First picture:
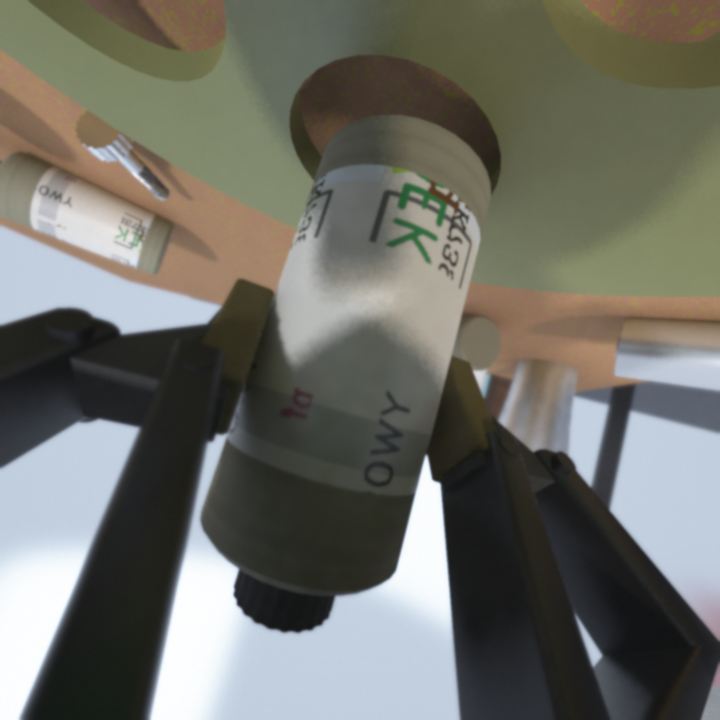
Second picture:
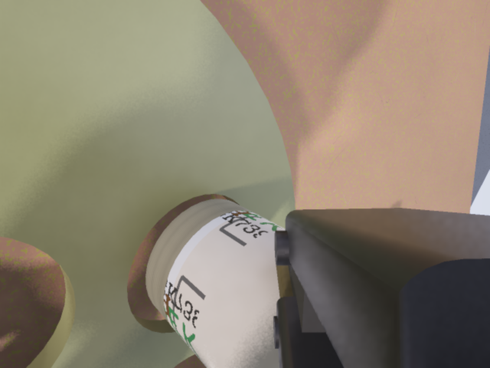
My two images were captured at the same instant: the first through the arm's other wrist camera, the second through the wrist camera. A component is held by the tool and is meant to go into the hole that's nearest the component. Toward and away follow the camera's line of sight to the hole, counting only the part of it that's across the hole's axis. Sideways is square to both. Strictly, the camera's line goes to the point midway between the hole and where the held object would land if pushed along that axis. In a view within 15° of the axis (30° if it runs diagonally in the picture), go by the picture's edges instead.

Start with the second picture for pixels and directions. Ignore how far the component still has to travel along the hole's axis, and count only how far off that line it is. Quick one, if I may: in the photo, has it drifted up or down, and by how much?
Up, 3 mm
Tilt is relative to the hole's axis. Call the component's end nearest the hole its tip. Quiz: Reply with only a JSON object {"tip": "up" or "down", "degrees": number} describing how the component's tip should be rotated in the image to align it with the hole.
{"tip": "down", "degrees": 2}
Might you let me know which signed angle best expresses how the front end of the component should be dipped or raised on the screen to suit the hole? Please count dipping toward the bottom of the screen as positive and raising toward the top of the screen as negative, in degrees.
+2°
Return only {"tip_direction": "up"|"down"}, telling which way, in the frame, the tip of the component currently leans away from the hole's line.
{"tip_direction": "up"}
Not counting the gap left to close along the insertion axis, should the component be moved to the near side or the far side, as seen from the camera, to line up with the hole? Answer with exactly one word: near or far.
far
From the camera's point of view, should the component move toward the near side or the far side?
Toward the far side.
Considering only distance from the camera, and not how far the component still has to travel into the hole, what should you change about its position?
Move it farther from the camera
